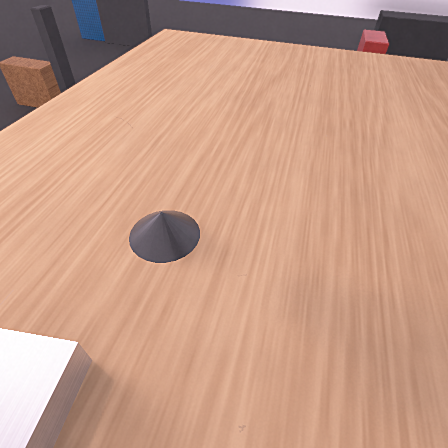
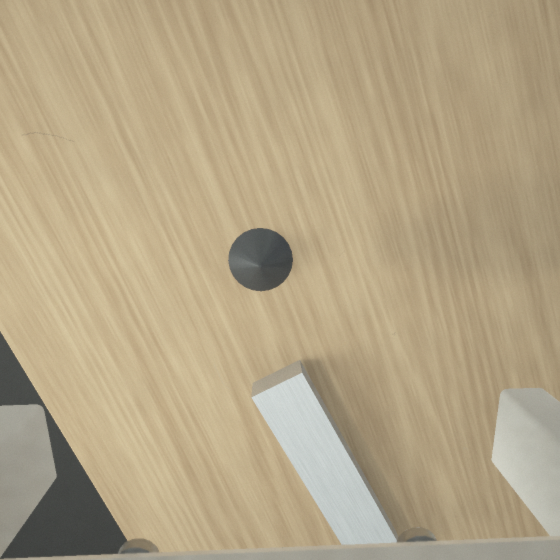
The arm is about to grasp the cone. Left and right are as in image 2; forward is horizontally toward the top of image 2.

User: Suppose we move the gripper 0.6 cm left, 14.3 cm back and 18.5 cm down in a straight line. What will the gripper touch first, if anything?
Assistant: The steel bar
